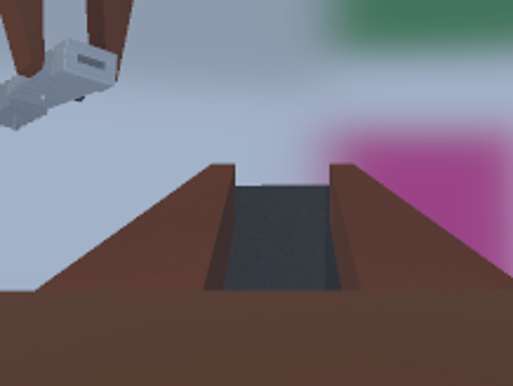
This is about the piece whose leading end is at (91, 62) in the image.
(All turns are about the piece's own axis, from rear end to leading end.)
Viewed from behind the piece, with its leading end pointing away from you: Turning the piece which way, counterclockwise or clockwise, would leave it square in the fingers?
Clockwise
